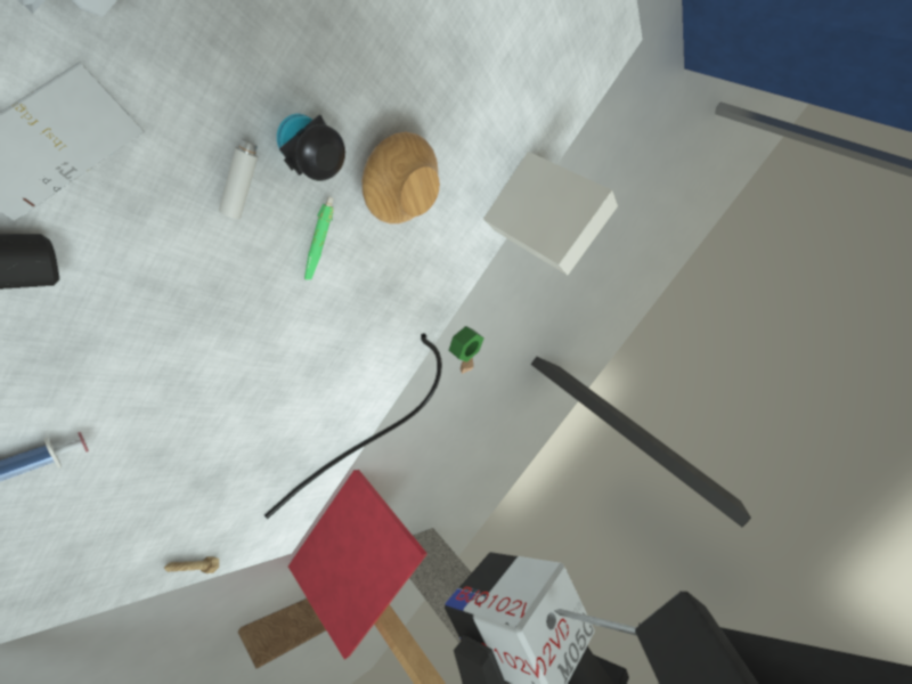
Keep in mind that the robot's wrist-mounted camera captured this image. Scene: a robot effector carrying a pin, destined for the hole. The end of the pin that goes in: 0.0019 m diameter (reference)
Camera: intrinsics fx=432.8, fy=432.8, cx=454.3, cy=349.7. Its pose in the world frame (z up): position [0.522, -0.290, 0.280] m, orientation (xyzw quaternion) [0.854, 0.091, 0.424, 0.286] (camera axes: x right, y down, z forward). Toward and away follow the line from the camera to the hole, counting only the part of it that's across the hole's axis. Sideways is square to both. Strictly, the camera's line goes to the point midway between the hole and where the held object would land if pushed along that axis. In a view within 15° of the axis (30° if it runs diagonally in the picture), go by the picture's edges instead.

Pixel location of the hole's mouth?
[551, 620]
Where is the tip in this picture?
[554, 610]
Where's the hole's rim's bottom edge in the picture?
[550, 629]
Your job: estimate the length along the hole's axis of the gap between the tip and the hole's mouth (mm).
1.0
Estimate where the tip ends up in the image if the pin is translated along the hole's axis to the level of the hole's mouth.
[551, 609]
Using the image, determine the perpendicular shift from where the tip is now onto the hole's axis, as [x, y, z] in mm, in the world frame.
[-1.3, -1.8, 1.8]
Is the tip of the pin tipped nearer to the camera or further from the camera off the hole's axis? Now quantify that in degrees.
11° further
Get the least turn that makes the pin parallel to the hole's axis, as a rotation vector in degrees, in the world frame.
[7, 7, -6]
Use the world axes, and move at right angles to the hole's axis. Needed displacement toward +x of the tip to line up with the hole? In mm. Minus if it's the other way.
-1.3
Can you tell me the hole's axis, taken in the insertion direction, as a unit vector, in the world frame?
[0.16, -0.75, -0.64]
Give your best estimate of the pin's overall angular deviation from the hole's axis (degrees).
11
